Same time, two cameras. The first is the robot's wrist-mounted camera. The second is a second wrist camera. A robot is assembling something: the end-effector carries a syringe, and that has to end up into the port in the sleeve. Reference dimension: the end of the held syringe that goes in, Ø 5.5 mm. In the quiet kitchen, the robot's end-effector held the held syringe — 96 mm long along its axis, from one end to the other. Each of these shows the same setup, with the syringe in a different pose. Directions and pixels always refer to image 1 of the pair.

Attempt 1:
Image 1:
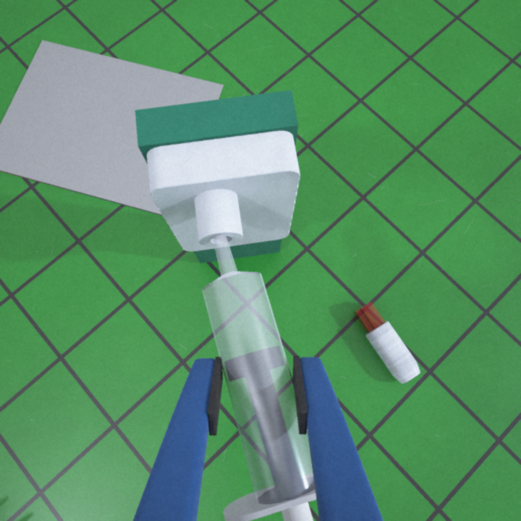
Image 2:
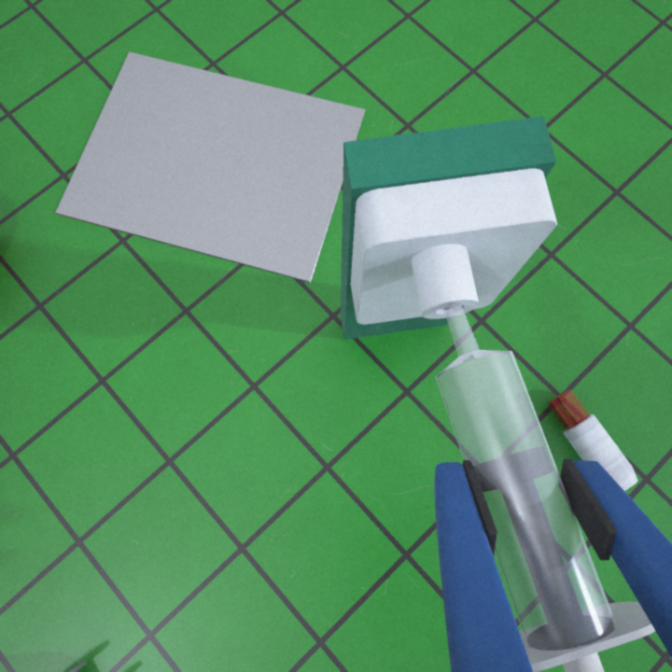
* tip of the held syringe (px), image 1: (219, 237)
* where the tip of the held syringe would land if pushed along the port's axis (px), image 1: (219, 236)
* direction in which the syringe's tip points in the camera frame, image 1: [-0.28, -0.93, 0.25]

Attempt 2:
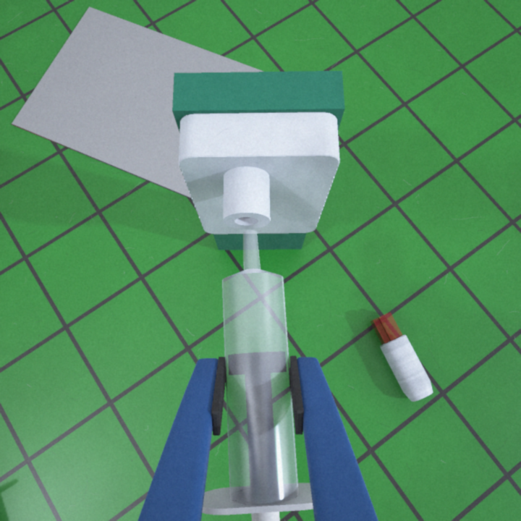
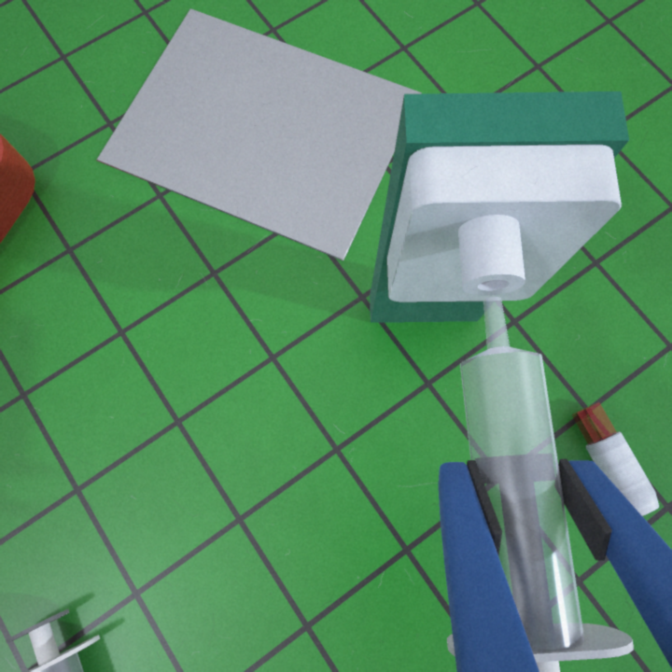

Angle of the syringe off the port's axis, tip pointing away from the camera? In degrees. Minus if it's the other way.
-1
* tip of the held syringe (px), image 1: (250, 232)
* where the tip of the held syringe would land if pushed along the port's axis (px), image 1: (250, 226)
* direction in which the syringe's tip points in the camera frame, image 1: [-0.06, -0.97, 0.24]

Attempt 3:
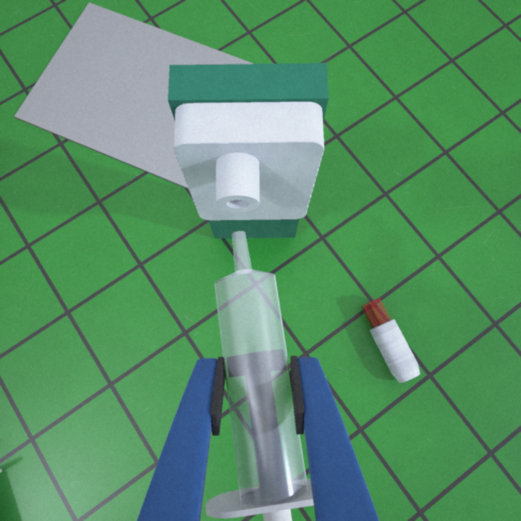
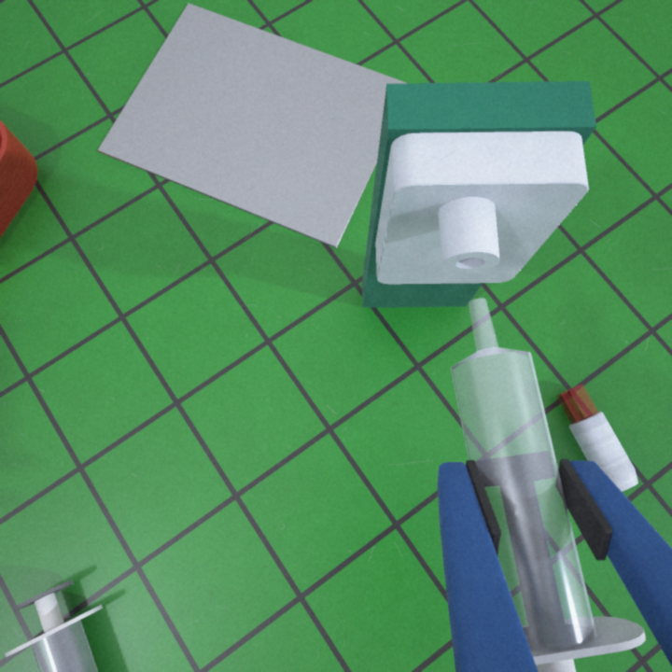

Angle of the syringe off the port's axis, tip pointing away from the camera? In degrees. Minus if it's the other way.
0
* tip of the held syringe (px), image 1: (238, 233)
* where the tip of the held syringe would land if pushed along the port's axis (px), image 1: (238, 201)
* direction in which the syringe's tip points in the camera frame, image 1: [-0.14, -0.96, 0.24]

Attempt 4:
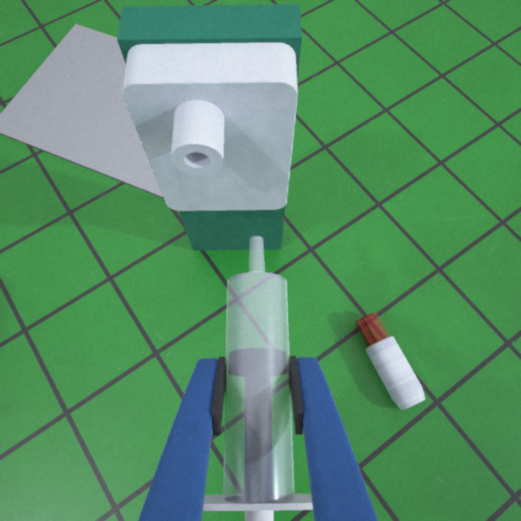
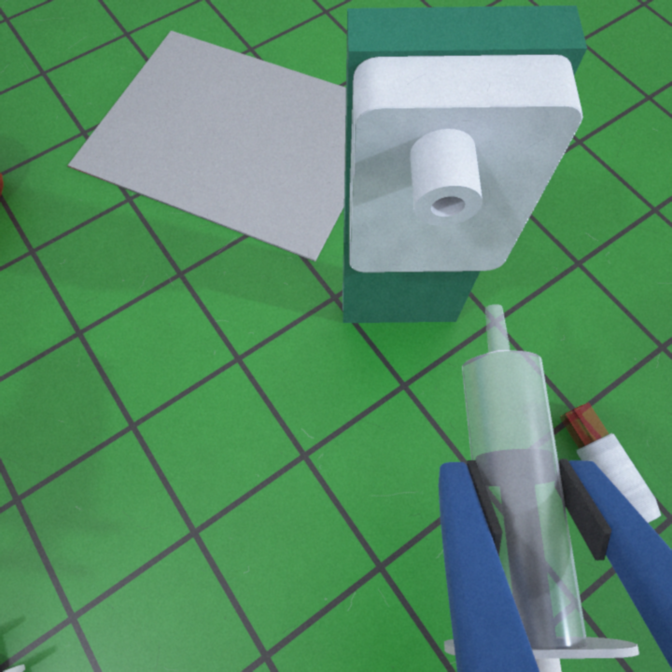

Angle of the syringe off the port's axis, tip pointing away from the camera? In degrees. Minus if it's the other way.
0
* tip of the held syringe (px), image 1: (256, 238)
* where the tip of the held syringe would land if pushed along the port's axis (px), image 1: (256, 210)
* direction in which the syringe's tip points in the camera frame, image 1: [-0.01, -0.93, 0.38]
